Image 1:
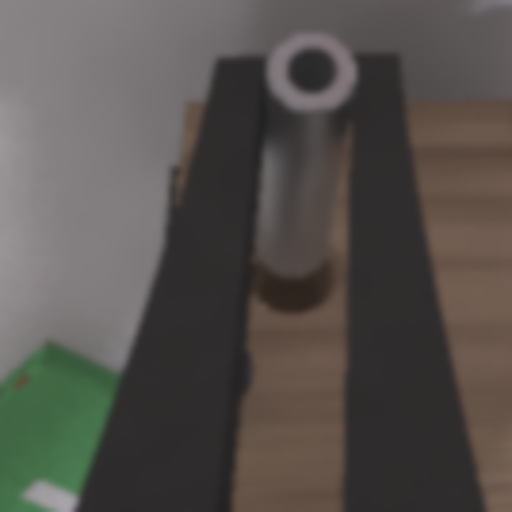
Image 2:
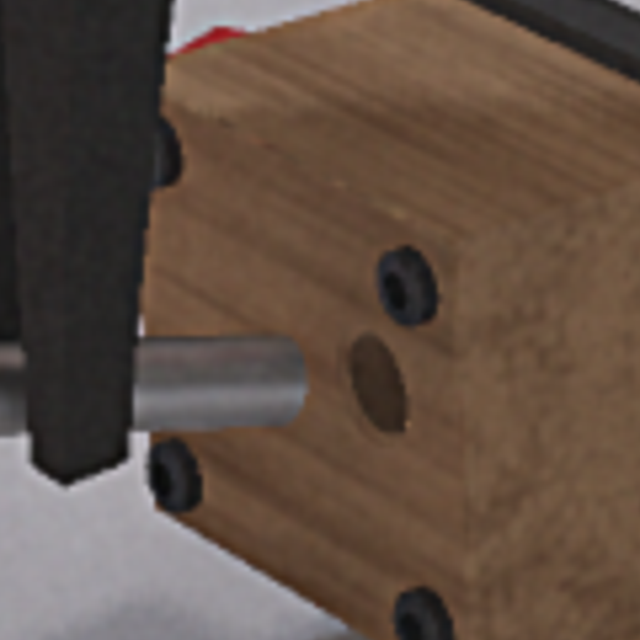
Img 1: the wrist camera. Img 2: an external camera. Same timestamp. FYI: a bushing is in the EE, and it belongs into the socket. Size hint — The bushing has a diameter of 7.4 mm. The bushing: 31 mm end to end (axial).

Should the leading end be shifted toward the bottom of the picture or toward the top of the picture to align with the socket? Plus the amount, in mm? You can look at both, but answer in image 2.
Down, 2.9 mm
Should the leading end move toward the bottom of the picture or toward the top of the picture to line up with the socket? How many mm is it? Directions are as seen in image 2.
Down, 2.9 mm
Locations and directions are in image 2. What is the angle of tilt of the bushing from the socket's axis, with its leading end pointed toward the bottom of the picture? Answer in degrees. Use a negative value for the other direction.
13
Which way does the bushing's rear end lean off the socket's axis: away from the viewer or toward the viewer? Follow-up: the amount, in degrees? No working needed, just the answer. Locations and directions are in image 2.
Toward, 8 deg
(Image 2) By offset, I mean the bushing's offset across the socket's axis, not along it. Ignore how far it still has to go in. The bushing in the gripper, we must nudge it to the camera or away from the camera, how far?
Away from the camera, 2.2 mm.
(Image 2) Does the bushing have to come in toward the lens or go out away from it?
out
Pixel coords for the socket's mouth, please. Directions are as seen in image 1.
(293, 271)
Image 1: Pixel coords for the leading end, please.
(293, 238)
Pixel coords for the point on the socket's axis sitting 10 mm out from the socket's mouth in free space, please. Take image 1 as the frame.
(299, 202)
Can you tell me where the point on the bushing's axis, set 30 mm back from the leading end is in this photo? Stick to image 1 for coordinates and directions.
(311, 77)
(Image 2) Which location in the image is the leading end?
(279, 379)
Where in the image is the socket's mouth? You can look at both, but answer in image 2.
(371, 386)
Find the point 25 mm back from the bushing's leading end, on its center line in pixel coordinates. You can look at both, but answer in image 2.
(17, 388)
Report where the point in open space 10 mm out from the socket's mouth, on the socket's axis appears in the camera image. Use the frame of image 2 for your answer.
(268, 421)
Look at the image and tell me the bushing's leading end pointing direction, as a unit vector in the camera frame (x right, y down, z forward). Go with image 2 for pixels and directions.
[0.73, 0.05, 0.69]
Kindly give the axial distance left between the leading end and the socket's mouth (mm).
9.1 mm
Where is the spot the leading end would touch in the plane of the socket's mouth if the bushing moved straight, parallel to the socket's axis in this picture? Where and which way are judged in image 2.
(373, 348)
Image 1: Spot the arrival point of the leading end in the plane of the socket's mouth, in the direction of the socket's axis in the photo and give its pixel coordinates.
(288, 302)
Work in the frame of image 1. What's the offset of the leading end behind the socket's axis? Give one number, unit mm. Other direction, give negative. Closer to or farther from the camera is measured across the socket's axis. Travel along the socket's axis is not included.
-3.7
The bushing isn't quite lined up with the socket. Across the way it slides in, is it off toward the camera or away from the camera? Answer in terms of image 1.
toward
